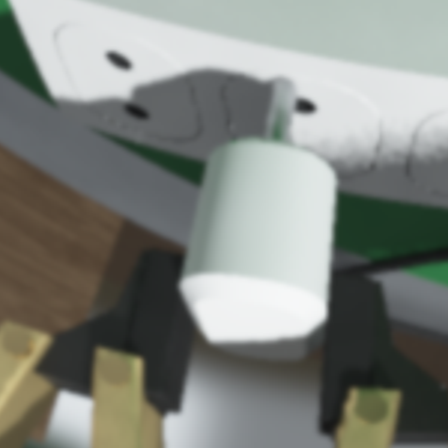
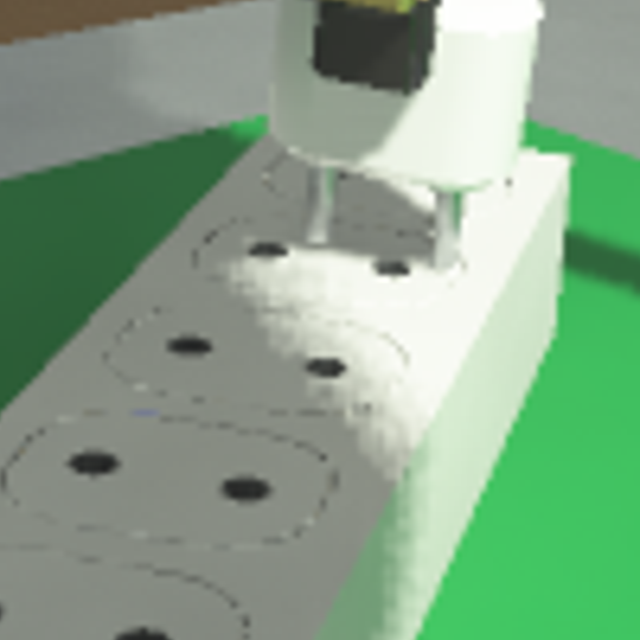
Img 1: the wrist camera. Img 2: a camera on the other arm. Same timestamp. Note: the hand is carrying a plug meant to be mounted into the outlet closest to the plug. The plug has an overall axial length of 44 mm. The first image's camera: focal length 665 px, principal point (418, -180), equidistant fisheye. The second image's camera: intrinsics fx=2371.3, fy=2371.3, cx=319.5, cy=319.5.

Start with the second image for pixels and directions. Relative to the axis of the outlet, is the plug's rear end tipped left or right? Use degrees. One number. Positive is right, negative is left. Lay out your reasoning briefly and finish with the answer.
Tip at (378, 252)
20 mm back along its center line: (393, 130)
If it were straight, that would be at (386, 124)
The difference has a component of 7.1 px right
At about 6.96 px/mm, that's 7.1 / 6.96 = 1.0 mm
Its rear end leans asin(1.0 / 20) = 3° that way, so its tip points left
Answer: 3

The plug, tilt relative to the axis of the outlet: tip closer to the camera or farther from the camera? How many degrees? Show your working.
If it were straight, the plug would be seen about 68° from end-on
It's seen about 62° from end-on
Its rear end leans 68 - 62 = 6° closer to the camera, so its tip points farther from the camera
Answer: farther, 6 deg

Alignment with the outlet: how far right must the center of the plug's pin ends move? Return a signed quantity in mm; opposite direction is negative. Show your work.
Tip at (378, 252), outlet at (329, 259)
Gap along the axis ≈ 1.1 mm
Pushed straight in, it lands at (377, 259)
Its miss has a component of 48.6 px right
Scale that way ≈ 6.78 px/mm
Offset = 48.6 / 6.78 = 7.2 mm
Answer: -7.2
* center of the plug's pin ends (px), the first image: (286, 115)
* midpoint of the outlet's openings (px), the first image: (301, 130)
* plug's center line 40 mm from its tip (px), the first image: (257, 310)
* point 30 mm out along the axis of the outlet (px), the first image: (266, 267)
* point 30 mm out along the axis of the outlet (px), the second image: (340, 64)
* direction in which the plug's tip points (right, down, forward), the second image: [-0.10, 0.86, 0.50]
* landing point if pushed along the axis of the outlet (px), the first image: (287, 110)

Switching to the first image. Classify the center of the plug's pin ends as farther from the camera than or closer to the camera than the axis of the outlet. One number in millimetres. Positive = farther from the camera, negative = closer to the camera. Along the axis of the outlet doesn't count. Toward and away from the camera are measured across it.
-6.3

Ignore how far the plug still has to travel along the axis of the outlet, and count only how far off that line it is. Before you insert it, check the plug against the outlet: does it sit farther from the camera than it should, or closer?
Closer
